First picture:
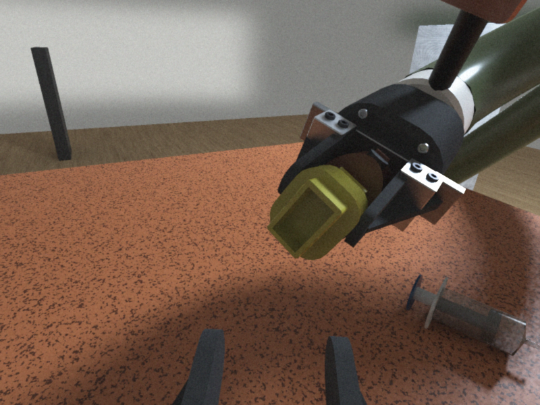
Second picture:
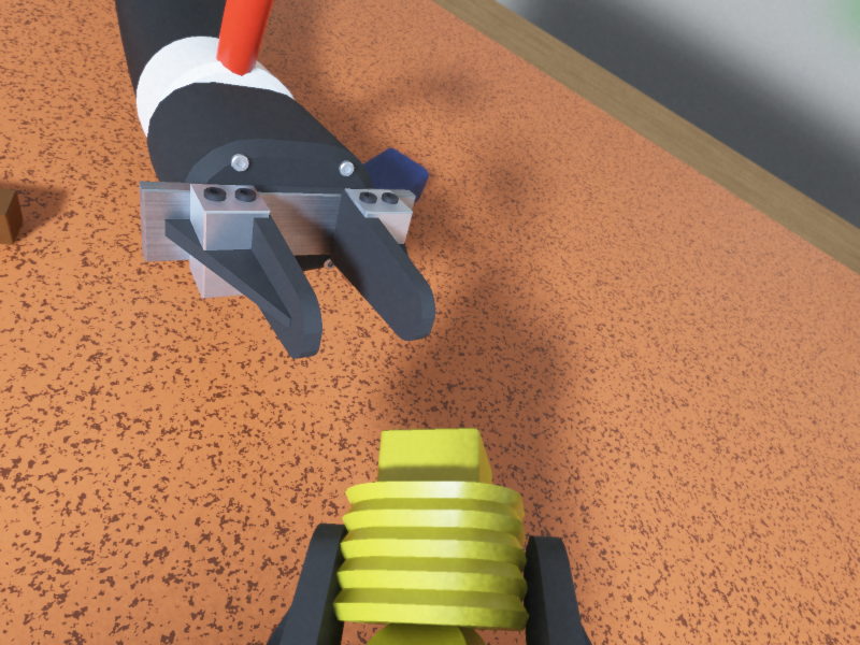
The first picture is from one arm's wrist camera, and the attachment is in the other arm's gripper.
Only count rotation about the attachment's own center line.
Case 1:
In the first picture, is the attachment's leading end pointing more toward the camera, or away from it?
toward
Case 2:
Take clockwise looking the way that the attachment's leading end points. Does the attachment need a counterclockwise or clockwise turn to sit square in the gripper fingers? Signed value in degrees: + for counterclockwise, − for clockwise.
-10
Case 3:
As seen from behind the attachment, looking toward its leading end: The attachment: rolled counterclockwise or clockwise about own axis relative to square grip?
counterclockwise
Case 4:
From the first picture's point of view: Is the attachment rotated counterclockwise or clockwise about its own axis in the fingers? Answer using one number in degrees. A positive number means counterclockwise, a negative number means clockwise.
-10
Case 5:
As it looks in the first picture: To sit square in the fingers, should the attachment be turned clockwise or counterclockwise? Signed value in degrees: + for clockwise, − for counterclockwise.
-10
